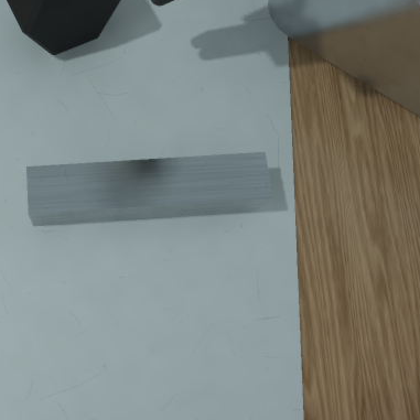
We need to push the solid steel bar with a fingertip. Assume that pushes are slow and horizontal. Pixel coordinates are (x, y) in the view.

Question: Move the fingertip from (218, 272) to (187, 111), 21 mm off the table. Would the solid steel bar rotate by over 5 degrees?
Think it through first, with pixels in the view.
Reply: In the view, it goes mostly up.
The center of mass is at (145, 190). Projected to the push's height, it's at (147, 186).
The push's line passes right of the center of mass.
Pushing up, right of the center of mass, turns it counterclockwise.
Answer: Yes.
